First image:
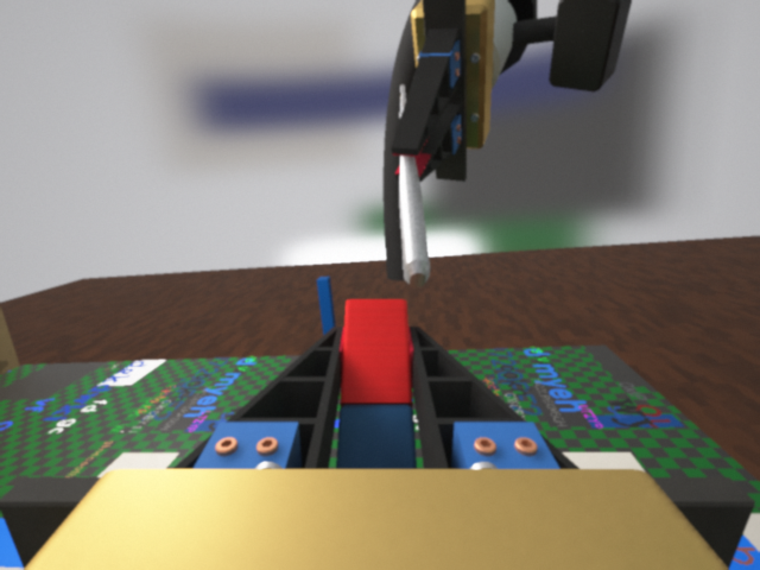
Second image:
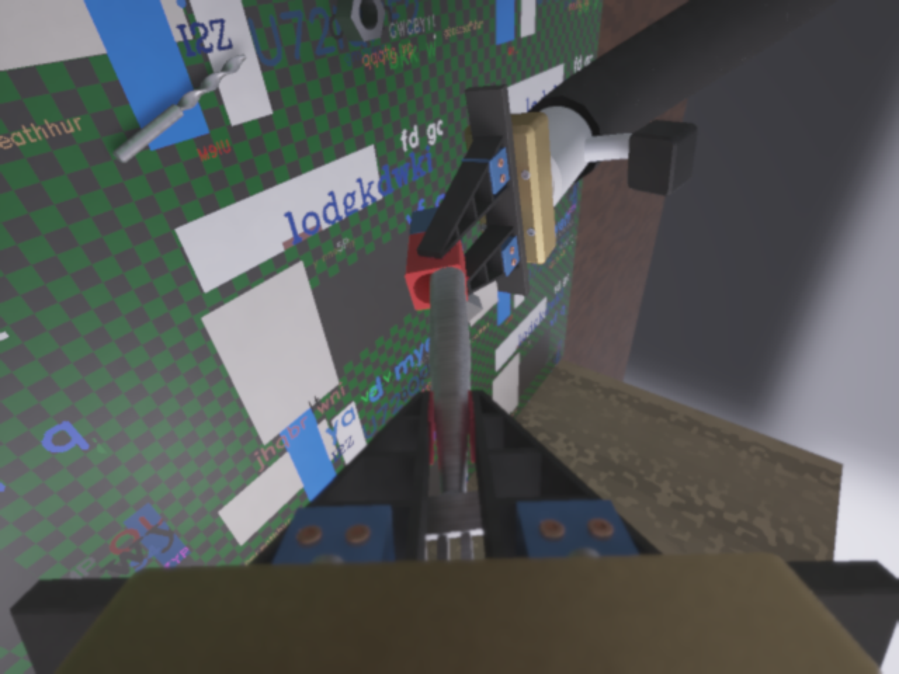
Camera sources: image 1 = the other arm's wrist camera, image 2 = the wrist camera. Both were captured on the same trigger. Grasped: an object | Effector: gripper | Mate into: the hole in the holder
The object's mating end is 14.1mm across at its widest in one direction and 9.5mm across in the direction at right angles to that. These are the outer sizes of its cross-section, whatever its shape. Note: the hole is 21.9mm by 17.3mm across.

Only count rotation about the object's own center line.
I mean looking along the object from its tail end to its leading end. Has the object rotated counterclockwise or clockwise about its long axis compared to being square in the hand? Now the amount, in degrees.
10 deg counterclockwise
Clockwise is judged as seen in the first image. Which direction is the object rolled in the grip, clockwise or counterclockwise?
clockwise
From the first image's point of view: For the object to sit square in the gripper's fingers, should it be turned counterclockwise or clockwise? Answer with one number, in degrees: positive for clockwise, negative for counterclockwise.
-10
